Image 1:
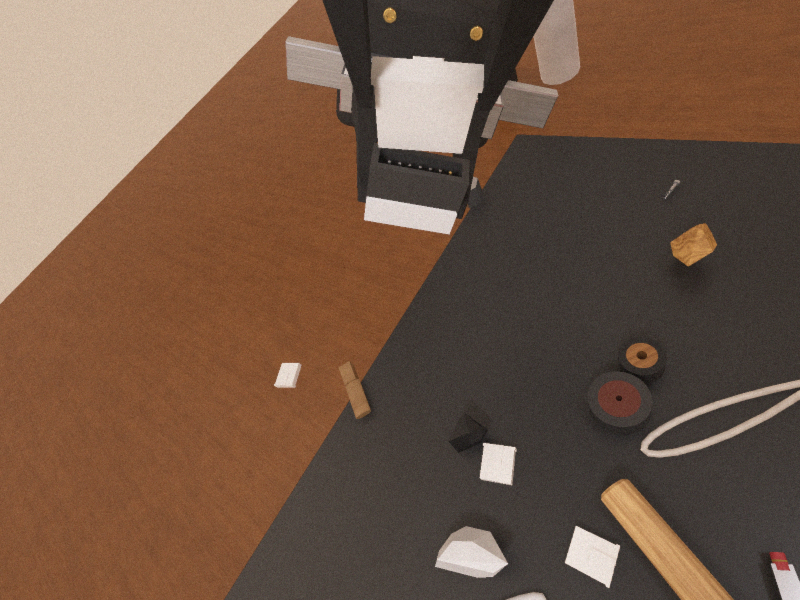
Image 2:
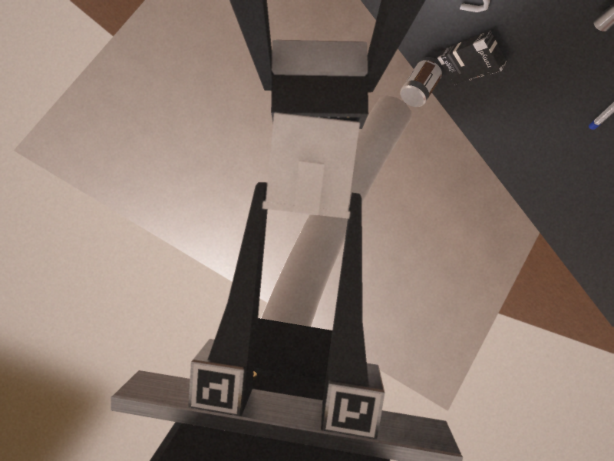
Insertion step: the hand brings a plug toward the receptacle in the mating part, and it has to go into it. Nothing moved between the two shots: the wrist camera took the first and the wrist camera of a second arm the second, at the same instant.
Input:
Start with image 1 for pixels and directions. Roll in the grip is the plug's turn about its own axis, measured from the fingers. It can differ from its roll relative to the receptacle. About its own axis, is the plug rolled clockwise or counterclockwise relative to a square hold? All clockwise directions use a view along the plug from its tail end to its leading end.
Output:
clockwise
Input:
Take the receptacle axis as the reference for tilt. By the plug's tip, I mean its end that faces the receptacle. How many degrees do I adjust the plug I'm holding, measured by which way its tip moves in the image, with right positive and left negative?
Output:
-4°
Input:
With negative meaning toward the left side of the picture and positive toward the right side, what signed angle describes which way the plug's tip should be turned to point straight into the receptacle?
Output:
-4°
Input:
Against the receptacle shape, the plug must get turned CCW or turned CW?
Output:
CW
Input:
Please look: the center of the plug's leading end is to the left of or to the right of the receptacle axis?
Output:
left
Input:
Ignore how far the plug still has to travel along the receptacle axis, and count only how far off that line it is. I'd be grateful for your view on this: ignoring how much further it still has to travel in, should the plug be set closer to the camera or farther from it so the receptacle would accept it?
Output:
closer
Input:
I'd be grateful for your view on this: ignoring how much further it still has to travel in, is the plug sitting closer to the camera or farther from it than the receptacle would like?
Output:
farther
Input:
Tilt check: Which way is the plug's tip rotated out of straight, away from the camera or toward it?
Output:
The tip is rotated 18° away from the camera.
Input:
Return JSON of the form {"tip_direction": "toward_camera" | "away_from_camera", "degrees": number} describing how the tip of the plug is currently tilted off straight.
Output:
{"tip_direction": "away_from_camera", "degrees": 18}
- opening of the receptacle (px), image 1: [421, 163]
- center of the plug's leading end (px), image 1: [420, 142]
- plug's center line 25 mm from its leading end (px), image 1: [426, 78]
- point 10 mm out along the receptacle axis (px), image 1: [428, 133]
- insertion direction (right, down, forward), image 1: [-0.14, 0.49, 0.86]
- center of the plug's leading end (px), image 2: [317, 118]
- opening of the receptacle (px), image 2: [318, 121]
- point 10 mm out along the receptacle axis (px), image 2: [318, 152]
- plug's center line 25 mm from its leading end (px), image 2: [307, 205]
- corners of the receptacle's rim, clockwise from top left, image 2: [278, 116], [360, 117], [356, 125], [279, 124]
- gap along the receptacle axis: 2 mm
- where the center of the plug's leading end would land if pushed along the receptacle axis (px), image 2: [317, 111]
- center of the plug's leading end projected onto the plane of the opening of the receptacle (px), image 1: [419, 148]
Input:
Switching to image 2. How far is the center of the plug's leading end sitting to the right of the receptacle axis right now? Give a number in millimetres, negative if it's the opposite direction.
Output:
-1
